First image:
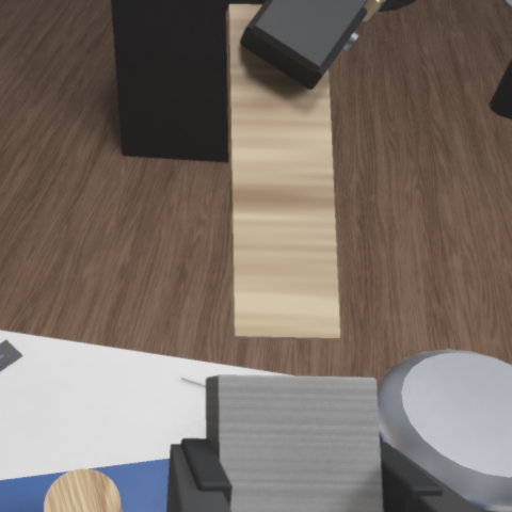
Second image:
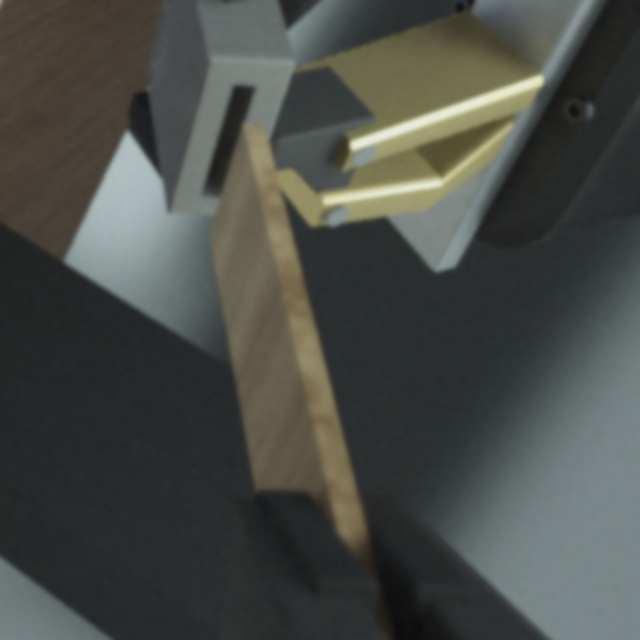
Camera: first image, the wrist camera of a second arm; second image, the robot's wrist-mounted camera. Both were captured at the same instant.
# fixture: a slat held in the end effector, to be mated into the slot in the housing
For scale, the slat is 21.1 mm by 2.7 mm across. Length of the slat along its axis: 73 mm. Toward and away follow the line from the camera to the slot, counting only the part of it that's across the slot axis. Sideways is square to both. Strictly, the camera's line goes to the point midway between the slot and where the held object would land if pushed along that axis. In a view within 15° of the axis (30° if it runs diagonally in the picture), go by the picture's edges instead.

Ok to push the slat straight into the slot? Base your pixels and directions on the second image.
Yes. It's lined up and straight, so guide it straight in.
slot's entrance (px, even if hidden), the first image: (286, 377)
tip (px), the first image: (285, 338)
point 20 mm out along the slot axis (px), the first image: (283, 279)
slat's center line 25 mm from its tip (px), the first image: (281, 219)
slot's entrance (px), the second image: (227, 144)
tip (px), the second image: (234, 181)
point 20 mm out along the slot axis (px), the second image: (248, 245)
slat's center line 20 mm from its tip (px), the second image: (258, 289)
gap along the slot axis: 7.7 mm
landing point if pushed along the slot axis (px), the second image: (227, 144)
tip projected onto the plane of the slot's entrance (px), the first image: (286, 377)
